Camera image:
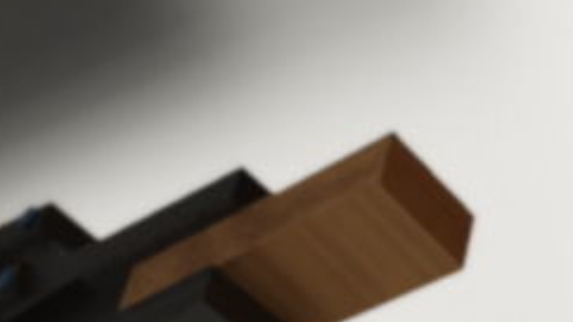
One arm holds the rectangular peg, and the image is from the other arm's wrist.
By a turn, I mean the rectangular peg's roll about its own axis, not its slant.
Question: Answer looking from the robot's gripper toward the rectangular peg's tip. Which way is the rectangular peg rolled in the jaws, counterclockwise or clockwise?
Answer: Counterclockwise
